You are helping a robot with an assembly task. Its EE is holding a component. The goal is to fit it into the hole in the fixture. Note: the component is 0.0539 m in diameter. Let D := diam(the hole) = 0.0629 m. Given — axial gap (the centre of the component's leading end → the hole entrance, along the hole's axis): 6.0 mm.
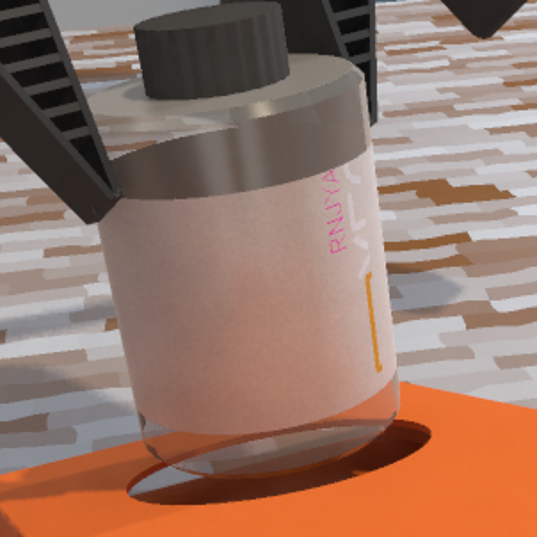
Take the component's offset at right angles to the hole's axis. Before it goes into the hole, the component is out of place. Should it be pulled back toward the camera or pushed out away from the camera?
Pulled back

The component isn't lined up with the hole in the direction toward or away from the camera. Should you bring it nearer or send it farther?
Nearer

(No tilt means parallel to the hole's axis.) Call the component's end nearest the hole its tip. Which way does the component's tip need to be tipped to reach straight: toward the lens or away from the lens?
Toward the lens, by 13°.

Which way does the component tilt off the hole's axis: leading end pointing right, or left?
left
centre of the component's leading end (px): (272, 422)
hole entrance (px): (278, 458)
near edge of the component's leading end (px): (281, 475)
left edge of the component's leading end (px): (154, 442)
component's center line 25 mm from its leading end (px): (254, 309)
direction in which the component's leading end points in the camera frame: [0.13, 0.88, 0.45]
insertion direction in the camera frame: [0.18, 0.96, 0.23]
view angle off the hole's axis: 78°
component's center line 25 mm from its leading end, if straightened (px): (250, 304)
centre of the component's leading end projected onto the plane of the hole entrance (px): (277, 450)
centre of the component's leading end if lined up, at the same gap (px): (273, 429)
